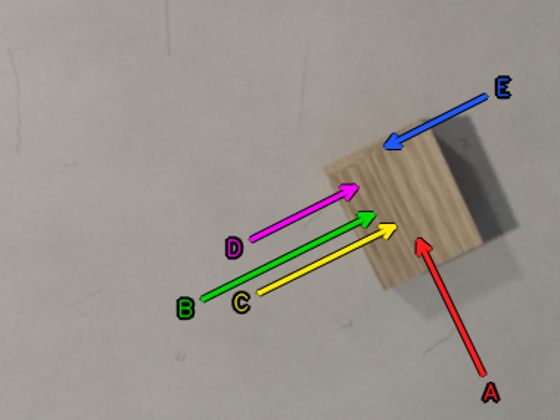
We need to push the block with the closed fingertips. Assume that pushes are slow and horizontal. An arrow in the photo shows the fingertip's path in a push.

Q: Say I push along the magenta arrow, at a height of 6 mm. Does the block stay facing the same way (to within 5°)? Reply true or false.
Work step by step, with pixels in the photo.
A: The push goes from (251, 239) to (355, 187).
In the photo, it goes mostly right.
The center of mass is at (401, 204).
The push's line passes above the center of mass.
Pushing right, above the center of mass, turns it clockwise.
Answer: false
